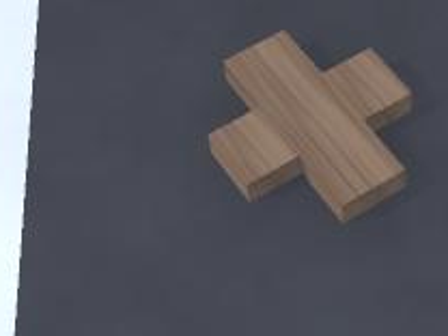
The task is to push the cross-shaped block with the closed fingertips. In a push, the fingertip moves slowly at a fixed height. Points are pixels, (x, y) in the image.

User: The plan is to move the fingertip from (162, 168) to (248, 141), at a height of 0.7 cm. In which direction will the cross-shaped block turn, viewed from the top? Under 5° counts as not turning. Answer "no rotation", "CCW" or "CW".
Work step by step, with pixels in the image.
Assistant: In the image, it goes mostly right.
The center of mass is at (312, 122).
The push's line passes through the center of mass.
Pushing right, through the center of mass, slides it with almost no turn.
Answer: no rotation
